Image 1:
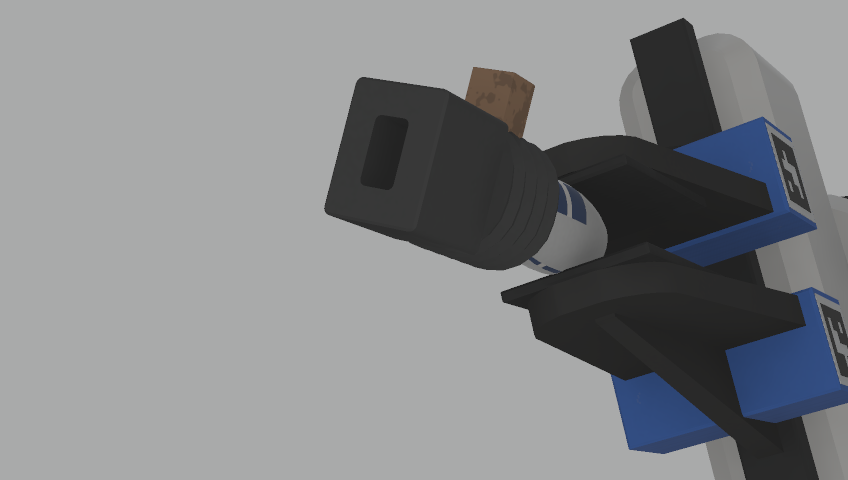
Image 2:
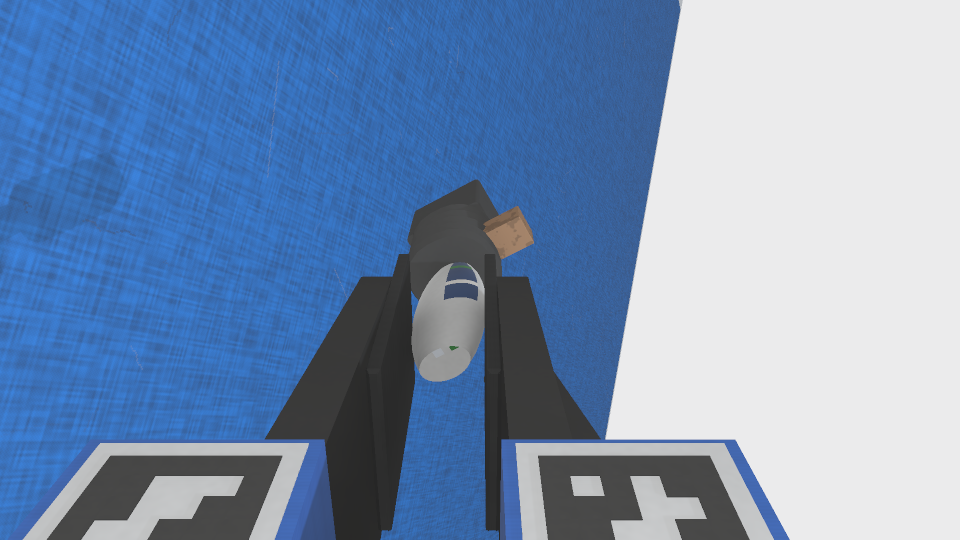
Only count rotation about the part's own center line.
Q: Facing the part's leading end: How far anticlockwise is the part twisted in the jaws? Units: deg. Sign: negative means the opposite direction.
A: -29
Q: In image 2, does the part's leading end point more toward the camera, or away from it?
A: away
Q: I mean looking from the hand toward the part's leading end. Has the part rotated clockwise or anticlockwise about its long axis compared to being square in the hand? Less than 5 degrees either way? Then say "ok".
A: anticlockwise
